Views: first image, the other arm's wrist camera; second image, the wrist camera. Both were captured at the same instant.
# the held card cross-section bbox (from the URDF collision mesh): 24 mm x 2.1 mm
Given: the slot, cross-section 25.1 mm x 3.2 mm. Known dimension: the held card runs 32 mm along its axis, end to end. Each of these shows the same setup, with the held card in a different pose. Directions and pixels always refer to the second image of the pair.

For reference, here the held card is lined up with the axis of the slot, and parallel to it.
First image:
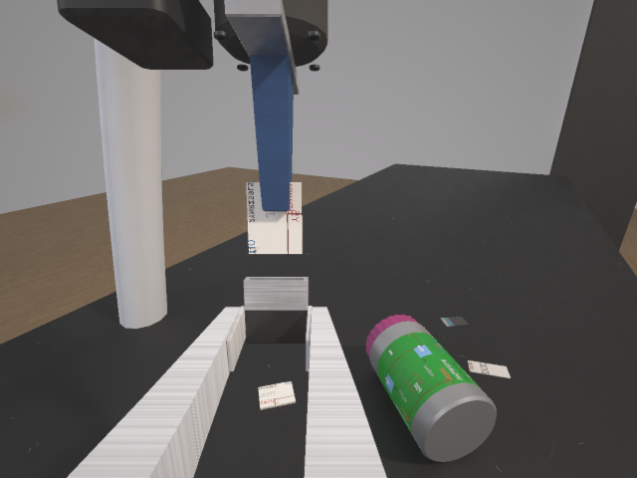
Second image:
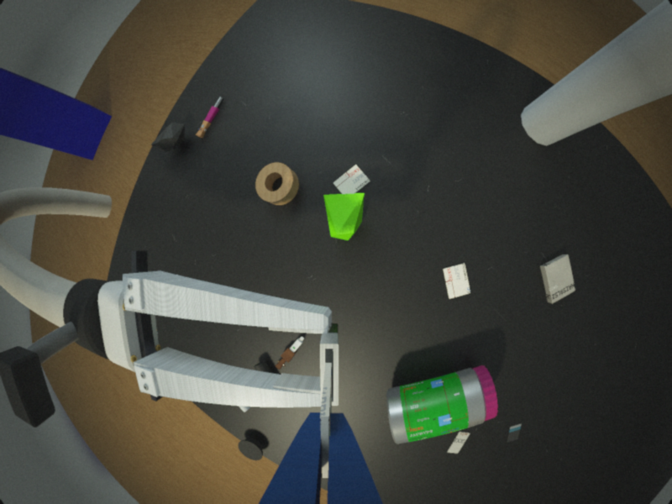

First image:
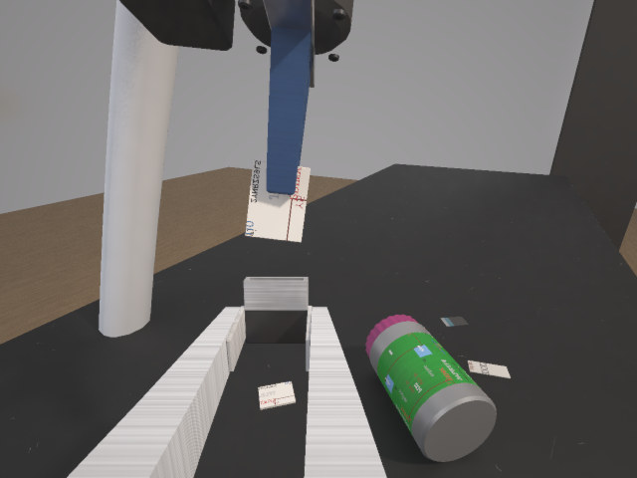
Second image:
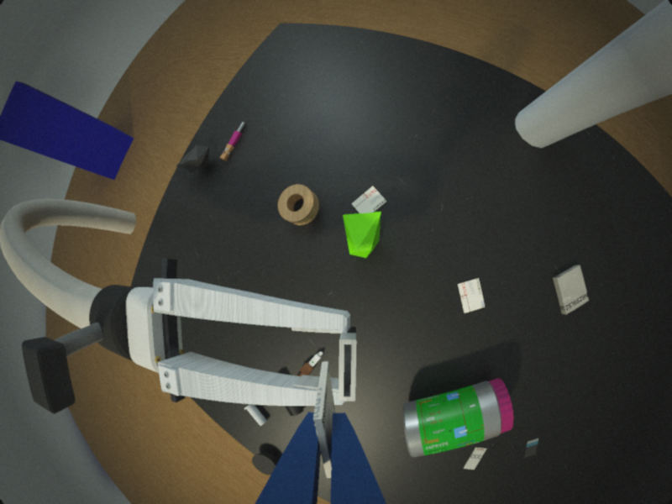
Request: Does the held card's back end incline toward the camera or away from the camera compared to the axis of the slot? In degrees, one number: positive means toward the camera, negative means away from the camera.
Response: -7

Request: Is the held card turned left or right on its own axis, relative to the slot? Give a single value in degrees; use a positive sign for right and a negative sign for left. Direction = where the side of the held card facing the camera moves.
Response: -7

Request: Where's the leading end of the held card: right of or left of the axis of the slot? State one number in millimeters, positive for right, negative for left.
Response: -5.8

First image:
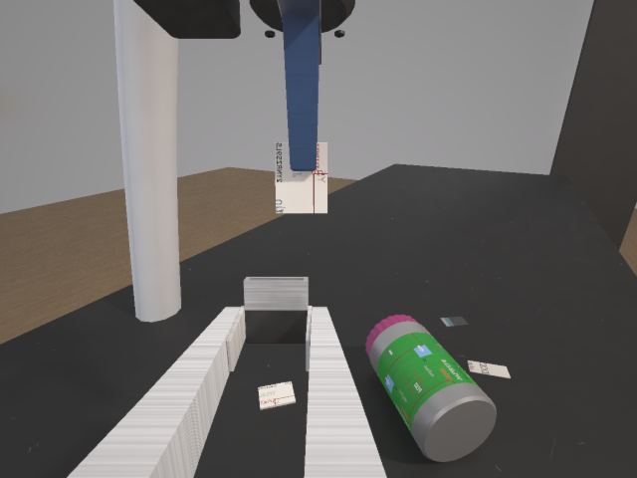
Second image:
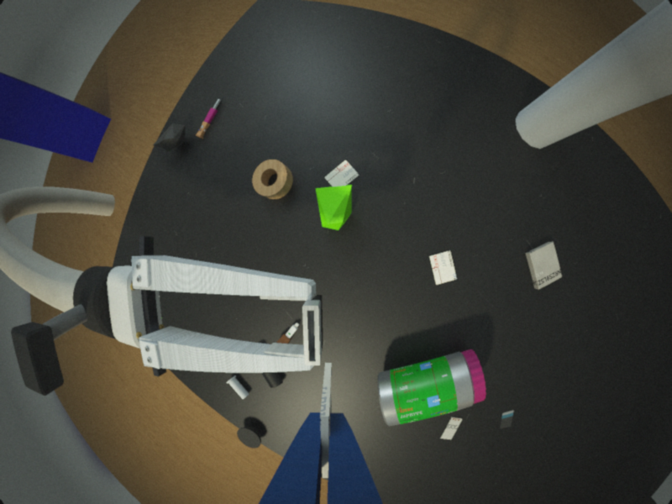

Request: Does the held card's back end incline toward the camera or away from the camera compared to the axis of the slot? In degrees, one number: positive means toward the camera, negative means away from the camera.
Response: 0

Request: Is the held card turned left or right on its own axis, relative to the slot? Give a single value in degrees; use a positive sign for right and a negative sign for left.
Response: +1

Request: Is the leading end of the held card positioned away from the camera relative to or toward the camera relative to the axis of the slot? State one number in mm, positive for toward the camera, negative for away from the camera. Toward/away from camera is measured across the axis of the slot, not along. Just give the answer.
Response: -10.1

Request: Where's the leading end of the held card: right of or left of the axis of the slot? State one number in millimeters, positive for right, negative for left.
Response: +10.2

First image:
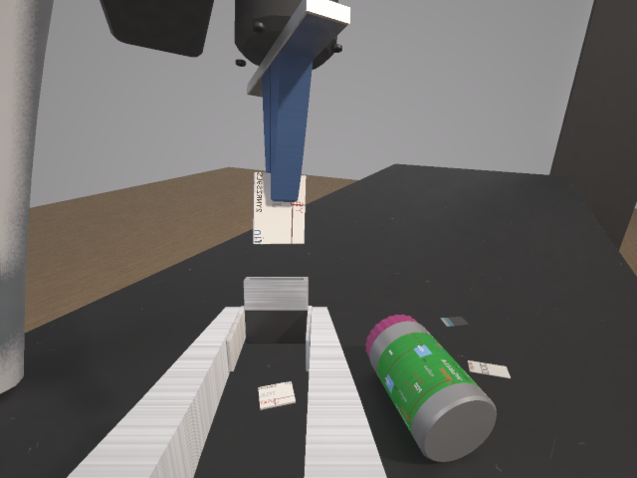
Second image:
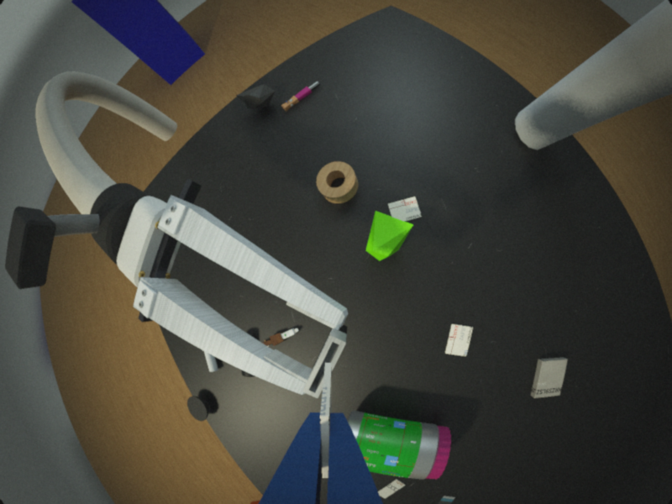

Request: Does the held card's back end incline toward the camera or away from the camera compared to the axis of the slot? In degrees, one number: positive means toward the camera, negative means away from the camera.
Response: -3

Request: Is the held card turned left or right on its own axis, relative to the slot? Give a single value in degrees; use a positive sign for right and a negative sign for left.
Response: -24

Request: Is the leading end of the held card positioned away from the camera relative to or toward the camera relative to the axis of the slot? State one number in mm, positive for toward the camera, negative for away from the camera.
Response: -2.0

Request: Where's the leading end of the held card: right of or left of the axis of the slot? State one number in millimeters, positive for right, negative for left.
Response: +4.1

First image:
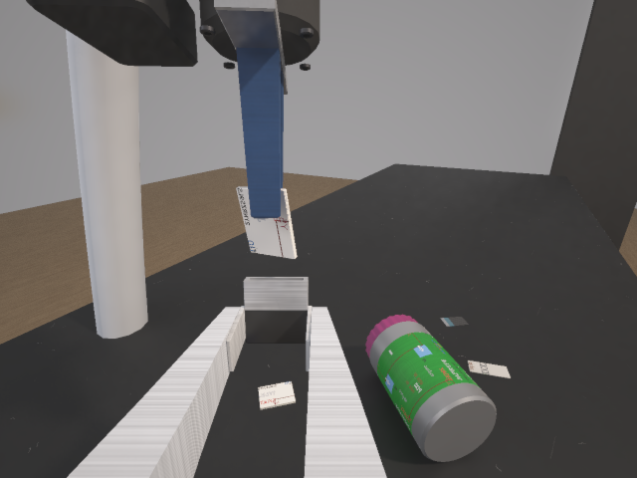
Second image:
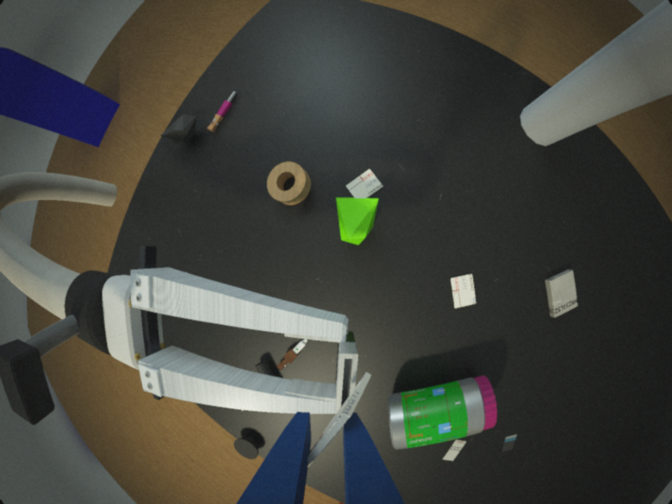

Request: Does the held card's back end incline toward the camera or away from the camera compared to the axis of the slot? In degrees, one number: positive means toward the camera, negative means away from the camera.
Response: +9

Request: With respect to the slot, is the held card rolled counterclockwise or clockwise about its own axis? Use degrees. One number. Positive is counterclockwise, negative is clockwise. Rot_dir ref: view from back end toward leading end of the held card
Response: -26

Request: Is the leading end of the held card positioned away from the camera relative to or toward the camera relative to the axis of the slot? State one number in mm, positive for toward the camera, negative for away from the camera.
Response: +1.1

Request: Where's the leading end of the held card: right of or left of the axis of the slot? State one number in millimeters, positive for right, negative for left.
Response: +1.5

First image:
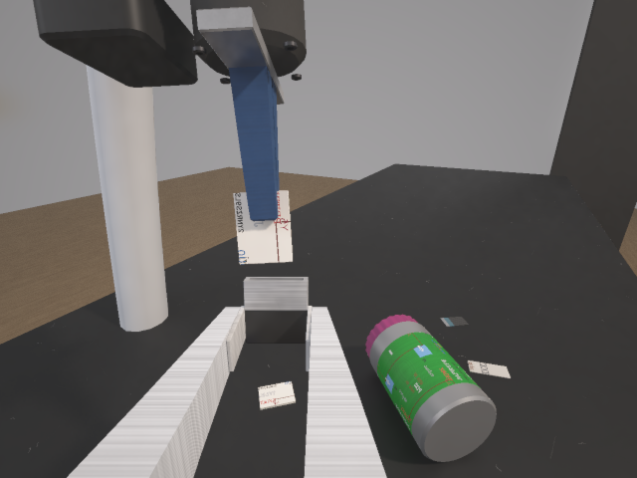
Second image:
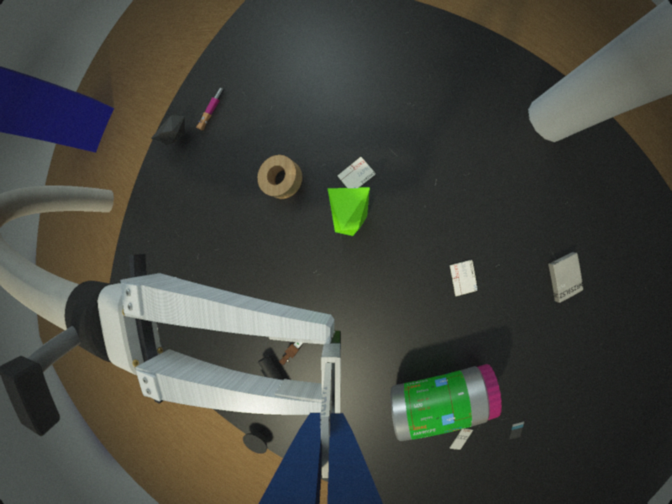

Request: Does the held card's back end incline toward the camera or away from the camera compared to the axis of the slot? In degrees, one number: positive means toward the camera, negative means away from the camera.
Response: +3

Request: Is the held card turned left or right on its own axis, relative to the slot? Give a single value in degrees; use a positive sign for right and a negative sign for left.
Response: 0

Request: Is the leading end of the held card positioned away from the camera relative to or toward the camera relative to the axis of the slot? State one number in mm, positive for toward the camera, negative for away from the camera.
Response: +4.2

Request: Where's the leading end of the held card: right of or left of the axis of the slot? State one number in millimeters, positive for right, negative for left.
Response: -0.9
